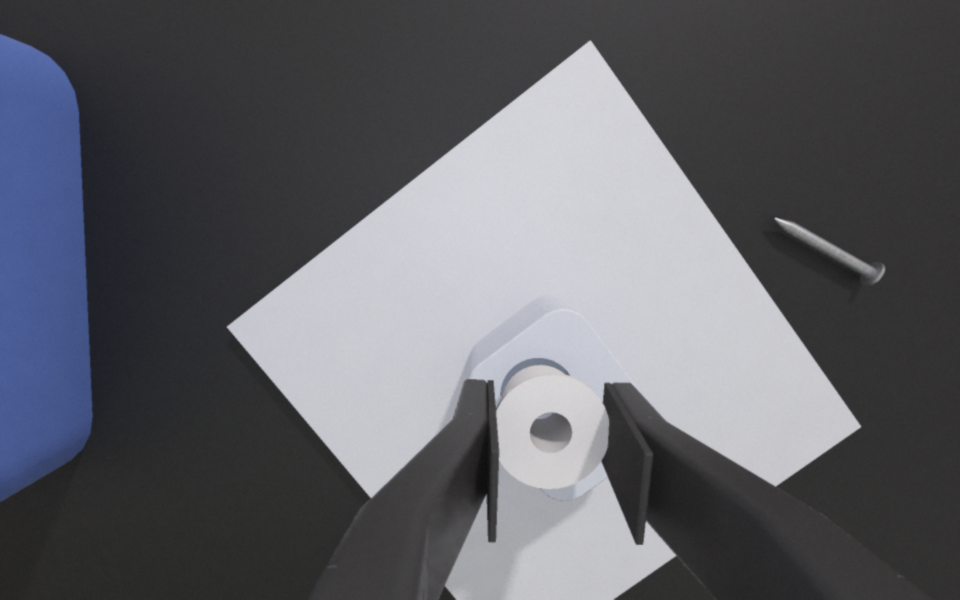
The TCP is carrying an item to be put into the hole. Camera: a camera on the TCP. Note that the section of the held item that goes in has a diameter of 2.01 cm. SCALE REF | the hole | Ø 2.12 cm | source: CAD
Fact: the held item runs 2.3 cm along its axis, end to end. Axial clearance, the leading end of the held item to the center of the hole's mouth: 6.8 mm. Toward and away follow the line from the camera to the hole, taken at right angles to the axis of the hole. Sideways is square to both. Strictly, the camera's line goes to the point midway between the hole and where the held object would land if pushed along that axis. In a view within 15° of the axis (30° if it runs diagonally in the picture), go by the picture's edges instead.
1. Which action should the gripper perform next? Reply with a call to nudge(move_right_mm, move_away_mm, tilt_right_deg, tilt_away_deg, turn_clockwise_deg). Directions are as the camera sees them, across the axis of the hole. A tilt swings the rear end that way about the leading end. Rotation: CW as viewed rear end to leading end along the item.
nudge(0.2, 0.2, 0, 0, 0)
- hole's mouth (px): (537, 394)
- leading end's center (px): (539, 401)
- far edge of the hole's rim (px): (550, 428)
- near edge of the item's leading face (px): (527, 367)
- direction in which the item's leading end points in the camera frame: [-0.01, -0.13, 0.99]
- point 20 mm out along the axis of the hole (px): (546, 418)
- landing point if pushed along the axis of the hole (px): (536, 394)
